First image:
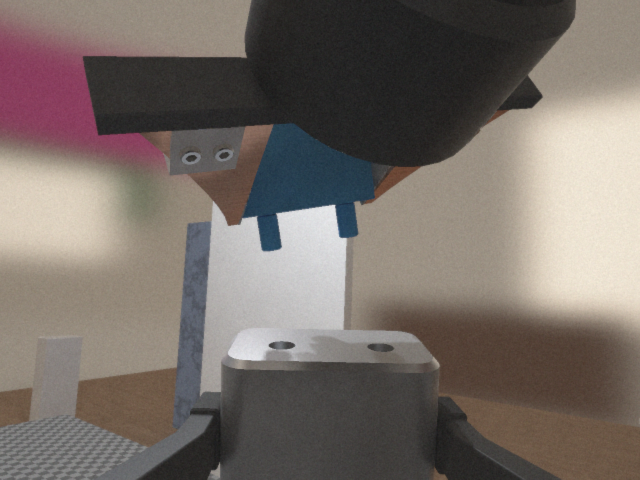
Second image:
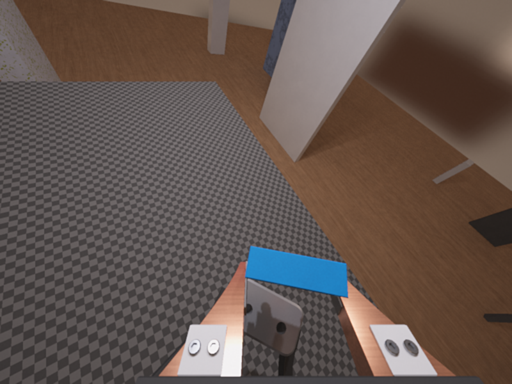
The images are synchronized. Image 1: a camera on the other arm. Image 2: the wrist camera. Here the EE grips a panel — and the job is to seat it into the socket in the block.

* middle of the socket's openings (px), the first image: (331,346)
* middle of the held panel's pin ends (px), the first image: (311,243)
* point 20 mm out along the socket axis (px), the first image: (333,280)
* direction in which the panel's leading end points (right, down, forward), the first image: [0.14, 0.98, 0.11]
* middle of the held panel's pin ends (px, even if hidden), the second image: (282,274)
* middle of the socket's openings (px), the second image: (264,318)
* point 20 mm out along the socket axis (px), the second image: (270,325)
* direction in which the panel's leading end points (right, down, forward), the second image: [0.00, 0.46, 0.89]
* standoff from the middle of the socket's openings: 28 mm
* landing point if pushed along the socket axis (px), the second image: (272,273)
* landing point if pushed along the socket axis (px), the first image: (309,318)

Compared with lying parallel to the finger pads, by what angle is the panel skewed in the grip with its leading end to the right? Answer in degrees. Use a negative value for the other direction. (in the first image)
0

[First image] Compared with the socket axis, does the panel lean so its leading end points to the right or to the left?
right

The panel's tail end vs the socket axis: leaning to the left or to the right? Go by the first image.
left

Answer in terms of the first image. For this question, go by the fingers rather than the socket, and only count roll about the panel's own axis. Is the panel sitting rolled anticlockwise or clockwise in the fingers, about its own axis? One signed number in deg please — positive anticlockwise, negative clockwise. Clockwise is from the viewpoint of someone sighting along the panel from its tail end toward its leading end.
-10

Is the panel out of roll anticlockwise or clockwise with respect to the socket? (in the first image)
anticlockwise

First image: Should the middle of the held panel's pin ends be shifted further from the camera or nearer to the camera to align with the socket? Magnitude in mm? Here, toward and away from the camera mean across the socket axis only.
nearer, 32 mm

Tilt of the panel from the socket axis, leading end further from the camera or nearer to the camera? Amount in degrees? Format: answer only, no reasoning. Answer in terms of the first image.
further, 2°

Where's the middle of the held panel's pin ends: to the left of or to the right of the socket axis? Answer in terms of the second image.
right

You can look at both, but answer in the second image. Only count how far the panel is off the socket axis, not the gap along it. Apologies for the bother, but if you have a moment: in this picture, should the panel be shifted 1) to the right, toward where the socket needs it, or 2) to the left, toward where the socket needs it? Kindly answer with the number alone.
2

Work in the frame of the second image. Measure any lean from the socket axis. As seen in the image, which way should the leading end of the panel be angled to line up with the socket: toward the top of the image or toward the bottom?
top
